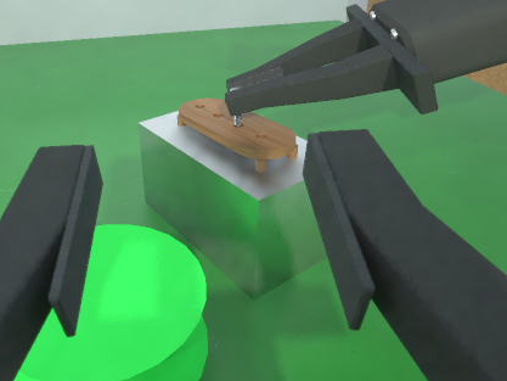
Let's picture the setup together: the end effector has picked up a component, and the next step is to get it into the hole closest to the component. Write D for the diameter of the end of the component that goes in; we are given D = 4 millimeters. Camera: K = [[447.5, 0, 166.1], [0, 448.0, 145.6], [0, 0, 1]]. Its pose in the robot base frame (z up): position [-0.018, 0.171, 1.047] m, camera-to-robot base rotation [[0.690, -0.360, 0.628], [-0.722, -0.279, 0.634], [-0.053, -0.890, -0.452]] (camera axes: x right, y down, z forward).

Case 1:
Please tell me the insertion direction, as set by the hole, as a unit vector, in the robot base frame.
[0.00, 0.00, -1.00]
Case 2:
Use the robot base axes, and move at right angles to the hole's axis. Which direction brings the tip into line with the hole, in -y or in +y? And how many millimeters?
0 mm
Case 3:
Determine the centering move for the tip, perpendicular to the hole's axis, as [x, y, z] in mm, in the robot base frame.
[0.1, -0.4, 0.0]
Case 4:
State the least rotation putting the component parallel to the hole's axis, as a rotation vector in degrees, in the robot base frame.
[-2, 0, 0]
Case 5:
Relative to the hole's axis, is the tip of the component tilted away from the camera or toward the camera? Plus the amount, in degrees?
Unclear from this view: somewhere between 8° toward and 33° away. A closer look or another angle would help.
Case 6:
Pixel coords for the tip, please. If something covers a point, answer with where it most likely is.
[237, 124]
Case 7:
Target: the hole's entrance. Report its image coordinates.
[238, 125]
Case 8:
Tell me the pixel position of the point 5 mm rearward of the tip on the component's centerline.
[238, 115]
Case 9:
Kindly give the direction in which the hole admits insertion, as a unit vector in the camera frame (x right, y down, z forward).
[0.05, 0.89, 0.45]
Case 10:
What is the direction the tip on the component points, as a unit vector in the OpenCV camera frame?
[0.03, 0.88, 0.48]
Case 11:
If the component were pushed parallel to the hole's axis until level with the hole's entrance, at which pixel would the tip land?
[237, 124]
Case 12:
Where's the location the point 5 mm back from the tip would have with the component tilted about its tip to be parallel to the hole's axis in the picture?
[237, 115]
